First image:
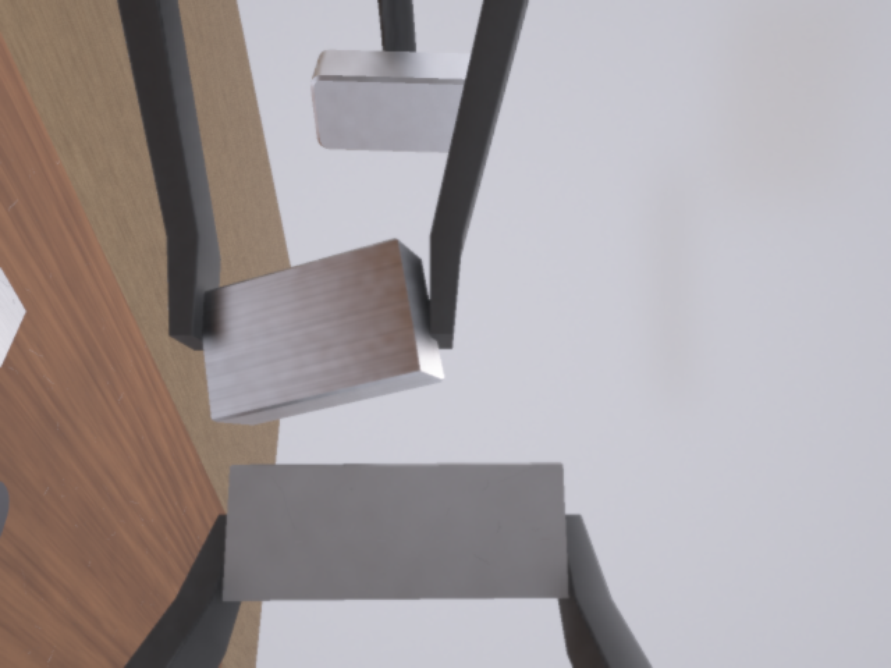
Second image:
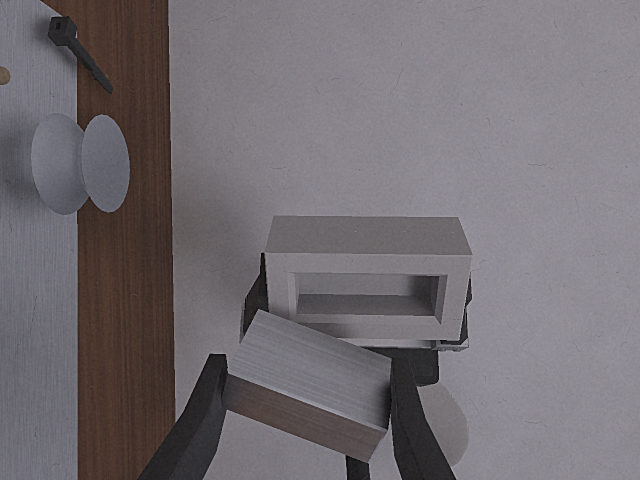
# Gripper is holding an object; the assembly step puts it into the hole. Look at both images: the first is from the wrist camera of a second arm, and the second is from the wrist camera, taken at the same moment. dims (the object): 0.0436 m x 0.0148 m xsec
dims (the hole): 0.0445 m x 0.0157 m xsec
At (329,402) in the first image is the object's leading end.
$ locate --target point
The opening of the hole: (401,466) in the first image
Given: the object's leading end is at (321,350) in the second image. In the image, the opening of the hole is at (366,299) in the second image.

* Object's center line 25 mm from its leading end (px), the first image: (311,282)
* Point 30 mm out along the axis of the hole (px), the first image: (402,325)
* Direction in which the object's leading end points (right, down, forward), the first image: [0.18, 0.96, -0.22]
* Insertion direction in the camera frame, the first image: [0.01, 0.98, -0.21]
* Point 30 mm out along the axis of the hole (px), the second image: (369,368)
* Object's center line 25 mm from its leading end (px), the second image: (300,414)
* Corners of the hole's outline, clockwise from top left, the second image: (294,277), (440,279), (435,320), (295,317)
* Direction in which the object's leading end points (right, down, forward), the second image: [0.21, -0.49, 0.84]
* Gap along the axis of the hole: 12.2 mm
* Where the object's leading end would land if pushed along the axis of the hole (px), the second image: (322,324)
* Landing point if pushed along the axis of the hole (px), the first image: (328,465)
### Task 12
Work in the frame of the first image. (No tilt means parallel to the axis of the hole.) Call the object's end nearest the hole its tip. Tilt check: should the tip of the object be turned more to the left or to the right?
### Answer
left
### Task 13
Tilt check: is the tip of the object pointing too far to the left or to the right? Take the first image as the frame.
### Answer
right
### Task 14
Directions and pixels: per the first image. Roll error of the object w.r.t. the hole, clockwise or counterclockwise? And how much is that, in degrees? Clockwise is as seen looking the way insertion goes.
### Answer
Clockwise, 17°
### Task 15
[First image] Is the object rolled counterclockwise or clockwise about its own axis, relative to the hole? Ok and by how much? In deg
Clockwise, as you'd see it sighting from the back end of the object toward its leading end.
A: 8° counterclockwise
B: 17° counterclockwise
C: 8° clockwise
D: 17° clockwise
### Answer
D
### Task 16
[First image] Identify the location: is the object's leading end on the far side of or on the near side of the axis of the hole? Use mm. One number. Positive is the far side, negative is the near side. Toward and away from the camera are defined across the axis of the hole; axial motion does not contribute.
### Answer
-9.0
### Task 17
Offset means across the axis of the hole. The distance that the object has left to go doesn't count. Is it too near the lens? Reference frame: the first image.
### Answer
Yes
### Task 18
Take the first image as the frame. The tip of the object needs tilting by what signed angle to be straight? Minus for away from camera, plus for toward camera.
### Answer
-2°
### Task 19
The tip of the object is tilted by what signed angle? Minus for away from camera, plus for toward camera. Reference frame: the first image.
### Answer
+2°
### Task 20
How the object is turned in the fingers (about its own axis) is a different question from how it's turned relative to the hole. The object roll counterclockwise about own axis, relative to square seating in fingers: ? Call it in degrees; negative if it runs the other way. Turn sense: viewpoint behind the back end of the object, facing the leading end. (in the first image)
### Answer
-17
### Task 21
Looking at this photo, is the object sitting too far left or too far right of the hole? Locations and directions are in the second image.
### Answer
It's sitting too far left.
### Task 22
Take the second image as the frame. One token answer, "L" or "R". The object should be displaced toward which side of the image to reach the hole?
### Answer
R
